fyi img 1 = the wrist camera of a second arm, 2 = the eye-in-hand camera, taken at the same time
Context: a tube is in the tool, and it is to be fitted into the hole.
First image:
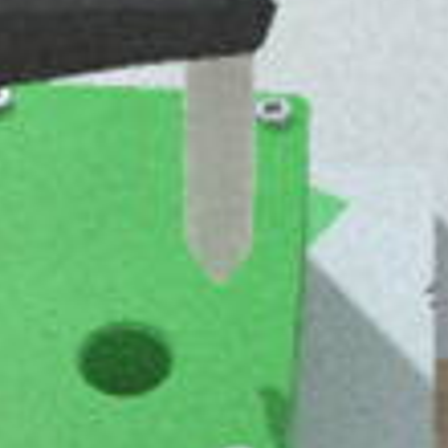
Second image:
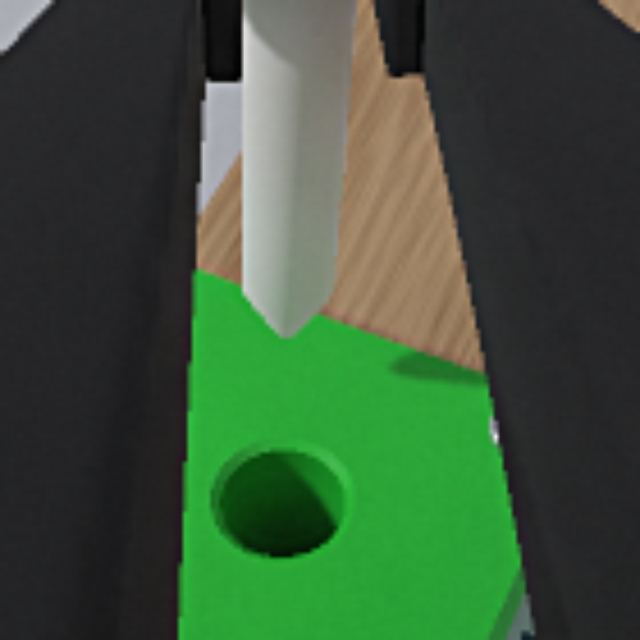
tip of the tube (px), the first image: (219, 278)
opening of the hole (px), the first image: (126, 358)
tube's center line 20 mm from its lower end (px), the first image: (219, 166)
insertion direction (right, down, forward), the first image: [0.04, 0.80, 0.60]
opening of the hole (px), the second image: (282, 498)
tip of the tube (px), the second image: (285, 328)
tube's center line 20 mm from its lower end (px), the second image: (291, 193)
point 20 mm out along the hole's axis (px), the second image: (280, 386)
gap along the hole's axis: 10 mm
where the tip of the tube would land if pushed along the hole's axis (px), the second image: (287, 386)
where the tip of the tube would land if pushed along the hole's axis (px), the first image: (220, 334)
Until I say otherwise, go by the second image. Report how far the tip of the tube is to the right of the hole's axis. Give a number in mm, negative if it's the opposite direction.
1
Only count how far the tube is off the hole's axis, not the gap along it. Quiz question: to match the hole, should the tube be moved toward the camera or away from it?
Toward it
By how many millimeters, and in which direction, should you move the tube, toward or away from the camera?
13 mm toward the camera
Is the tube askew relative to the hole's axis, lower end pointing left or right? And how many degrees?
2.1° left
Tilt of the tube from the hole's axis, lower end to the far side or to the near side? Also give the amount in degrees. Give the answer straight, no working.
0.1° to the far side
